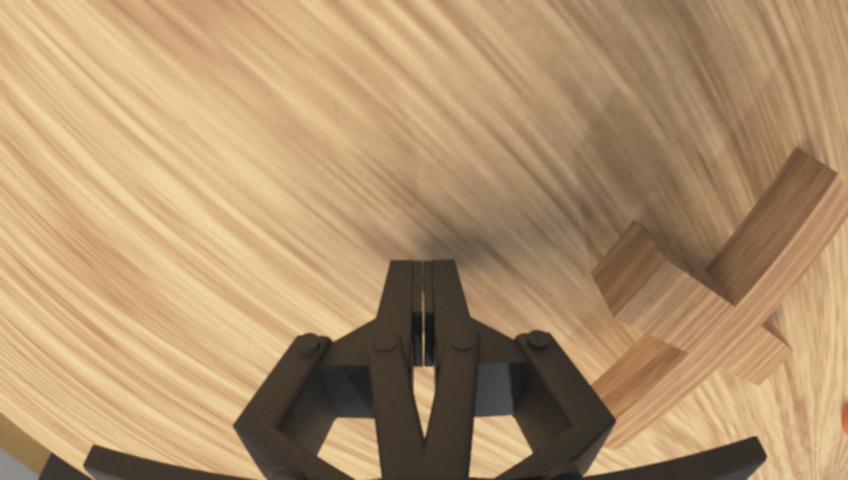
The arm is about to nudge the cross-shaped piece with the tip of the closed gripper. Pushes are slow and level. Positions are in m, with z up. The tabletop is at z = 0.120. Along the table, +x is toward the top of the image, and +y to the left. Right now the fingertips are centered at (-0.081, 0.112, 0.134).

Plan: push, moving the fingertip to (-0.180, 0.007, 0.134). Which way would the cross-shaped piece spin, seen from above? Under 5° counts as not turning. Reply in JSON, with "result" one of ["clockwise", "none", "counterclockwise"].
{"result": "counterclockwise"}

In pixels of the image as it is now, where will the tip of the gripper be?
(645, 442)

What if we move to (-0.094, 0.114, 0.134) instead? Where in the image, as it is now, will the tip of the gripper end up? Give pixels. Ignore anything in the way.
(417, 322)

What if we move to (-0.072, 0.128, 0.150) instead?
(352, 297)

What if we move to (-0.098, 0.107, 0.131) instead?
(440, 325)

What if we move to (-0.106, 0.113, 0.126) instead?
(419, 330)
